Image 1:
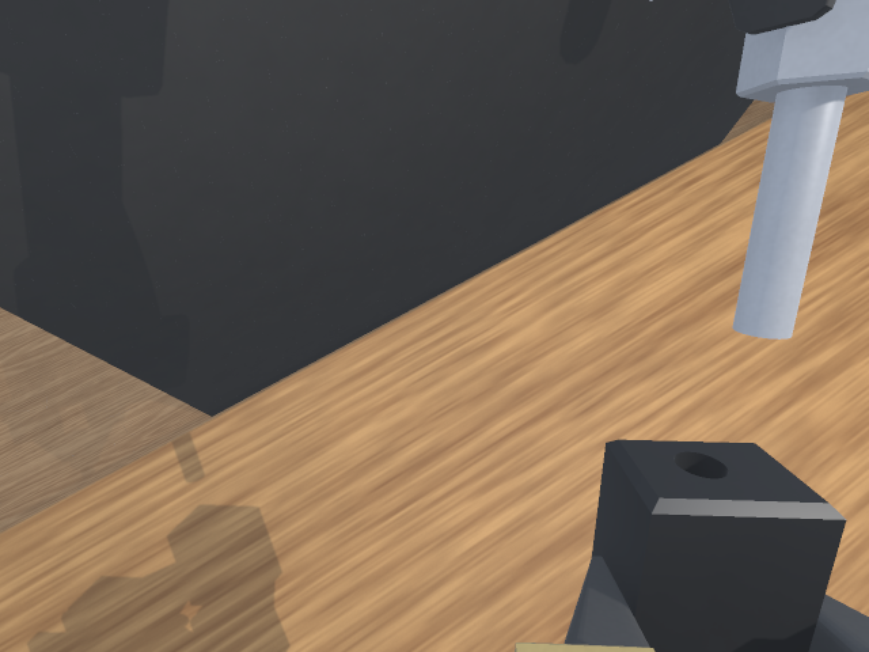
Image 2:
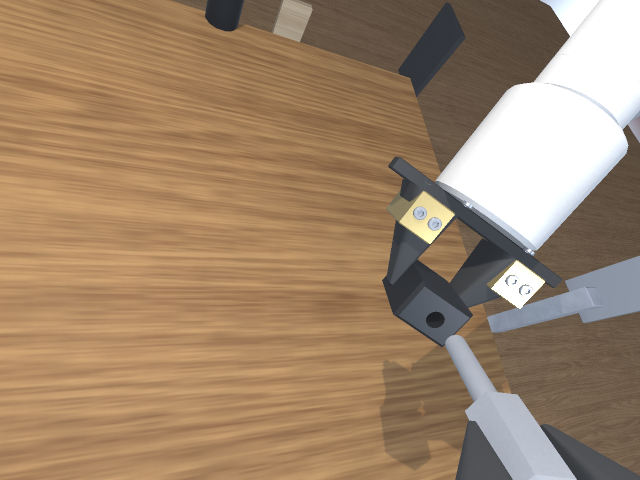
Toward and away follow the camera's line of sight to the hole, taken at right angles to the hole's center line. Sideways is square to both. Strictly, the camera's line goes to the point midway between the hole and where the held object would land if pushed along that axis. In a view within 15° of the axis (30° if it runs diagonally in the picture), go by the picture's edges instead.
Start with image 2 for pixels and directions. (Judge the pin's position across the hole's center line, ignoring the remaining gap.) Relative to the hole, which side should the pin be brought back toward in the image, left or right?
Left
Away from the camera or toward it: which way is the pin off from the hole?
toward
